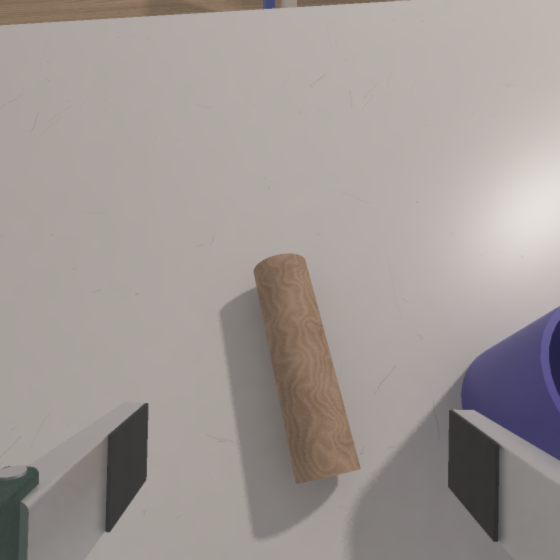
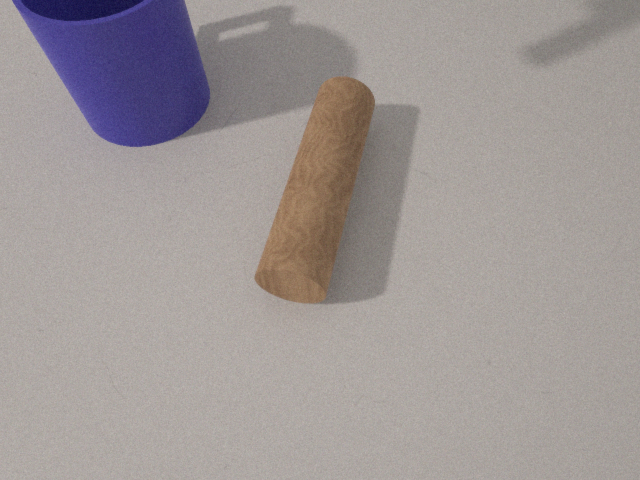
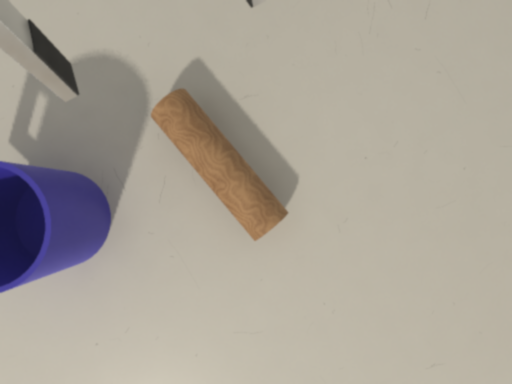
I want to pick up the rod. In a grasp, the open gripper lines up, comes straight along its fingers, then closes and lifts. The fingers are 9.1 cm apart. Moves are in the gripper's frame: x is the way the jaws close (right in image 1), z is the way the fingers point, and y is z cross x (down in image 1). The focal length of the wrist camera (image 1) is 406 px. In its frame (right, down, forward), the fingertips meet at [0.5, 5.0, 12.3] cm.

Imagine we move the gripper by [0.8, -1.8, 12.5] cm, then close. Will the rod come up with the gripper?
Yes

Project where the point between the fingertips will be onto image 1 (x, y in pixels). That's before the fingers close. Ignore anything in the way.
[303, 336]

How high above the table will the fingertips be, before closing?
2.2 cm

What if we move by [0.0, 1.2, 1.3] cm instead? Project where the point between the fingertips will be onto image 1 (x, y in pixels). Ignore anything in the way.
[295, 464]

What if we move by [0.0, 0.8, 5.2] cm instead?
[292, 416]

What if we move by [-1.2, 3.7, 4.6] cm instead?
[261, 490]

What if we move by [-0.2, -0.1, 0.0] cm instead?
[290, 441]
